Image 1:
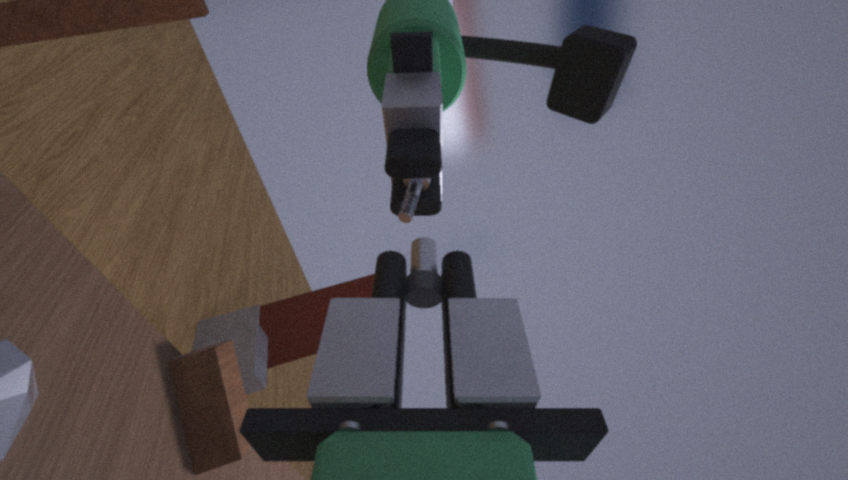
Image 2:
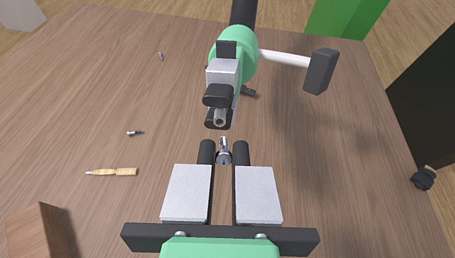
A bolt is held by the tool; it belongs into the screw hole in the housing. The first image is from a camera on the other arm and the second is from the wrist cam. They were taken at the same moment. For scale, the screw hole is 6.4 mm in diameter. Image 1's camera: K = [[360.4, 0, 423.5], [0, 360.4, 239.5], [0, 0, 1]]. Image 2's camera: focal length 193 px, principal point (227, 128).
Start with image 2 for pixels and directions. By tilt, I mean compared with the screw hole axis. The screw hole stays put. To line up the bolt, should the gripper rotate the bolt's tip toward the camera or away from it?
Rotate the tip 11° toward the camera.
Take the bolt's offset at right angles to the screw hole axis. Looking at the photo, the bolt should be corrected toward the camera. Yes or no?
Yes
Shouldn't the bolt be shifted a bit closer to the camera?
Yes
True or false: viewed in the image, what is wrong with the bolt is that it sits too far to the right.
True
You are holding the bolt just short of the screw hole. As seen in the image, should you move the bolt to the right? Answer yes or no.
No
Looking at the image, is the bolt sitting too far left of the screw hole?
No
